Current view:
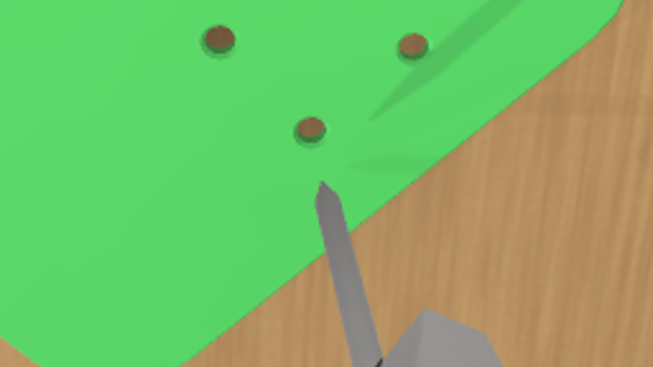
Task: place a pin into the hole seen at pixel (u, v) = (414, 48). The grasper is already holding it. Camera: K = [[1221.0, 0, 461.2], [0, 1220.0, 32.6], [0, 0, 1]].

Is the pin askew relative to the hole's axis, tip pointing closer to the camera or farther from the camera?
closer

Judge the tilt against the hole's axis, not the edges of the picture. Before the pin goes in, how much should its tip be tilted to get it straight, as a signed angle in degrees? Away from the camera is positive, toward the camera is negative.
+2°

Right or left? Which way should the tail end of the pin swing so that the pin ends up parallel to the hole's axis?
left

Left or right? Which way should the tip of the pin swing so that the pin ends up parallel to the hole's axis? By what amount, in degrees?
right, 2 degrees

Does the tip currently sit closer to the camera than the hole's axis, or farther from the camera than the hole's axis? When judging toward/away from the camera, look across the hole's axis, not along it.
farther
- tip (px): (322, 182)
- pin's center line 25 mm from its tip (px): (364, 347)
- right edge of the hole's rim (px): (428, 44)
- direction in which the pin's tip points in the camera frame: [-0.23, -0.40, 0.89]
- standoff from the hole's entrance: 3 mm
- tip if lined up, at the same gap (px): (420, 62)
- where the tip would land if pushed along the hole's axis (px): (319, 166)
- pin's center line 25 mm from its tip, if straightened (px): (350, 341)
